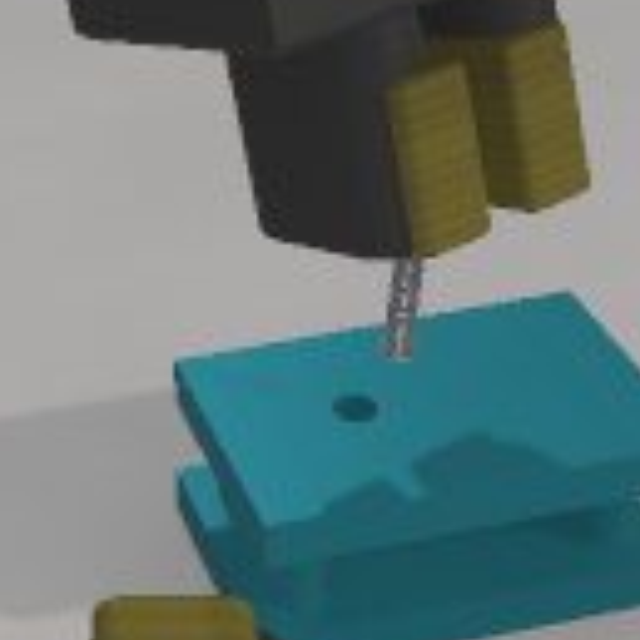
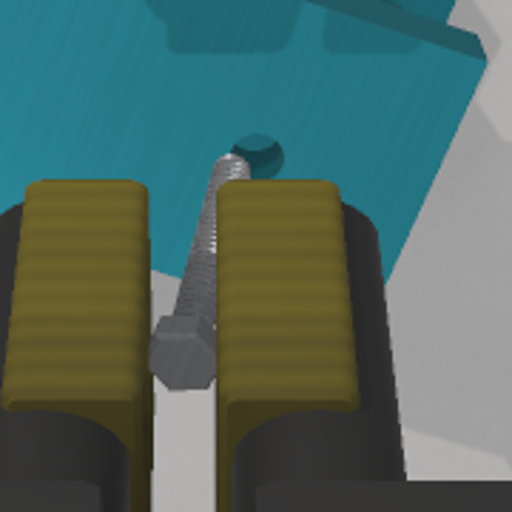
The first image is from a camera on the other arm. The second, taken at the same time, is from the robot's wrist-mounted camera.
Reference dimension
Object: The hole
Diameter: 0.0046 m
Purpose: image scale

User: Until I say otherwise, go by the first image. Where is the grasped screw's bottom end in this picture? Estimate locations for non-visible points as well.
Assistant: [396, 355]

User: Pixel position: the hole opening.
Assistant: [354, 407]

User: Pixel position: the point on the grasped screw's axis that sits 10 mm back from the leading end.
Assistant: [408, 262]

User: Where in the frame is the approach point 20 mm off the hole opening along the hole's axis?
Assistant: [361, 238]

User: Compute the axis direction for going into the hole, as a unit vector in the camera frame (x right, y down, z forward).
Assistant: [0.07, 0.87, 0.48]

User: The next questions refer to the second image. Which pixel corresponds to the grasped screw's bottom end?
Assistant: [232, 169]

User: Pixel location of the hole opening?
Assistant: [257, 158]

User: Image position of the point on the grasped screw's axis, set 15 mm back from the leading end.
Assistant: [200, 291]

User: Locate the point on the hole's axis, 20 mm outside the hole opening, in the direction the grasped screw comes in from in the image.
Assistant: [266, 300]

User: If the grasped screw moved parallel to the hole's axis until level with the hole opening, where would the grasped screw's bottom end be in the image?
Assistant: [230, 124]

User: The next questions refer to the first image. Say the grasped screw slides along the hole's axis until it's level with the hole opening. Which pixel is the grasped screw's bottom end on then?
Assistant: [393, 415]

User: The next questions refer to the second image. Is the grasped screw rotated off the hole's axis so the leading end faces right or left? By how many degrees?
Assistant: Right, 10 degrees

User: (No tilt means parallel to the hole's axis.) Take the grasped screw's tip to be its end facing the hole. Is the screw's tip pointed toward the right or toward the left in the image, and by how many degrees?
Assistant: Toward the right, 10°

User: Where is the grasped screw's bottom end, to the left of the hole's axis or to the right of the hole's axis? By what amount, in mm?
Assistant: Left, 2.0 mm

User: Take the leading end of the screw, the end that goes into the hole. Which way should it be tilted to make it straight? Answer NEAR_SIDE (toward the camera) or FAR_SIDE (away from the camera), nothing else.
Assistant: FAR_SIDE

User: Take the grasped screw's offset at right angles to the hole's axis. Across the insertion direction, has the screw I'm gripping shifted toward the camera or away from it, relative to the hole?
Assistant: It has shifted toward the camera.
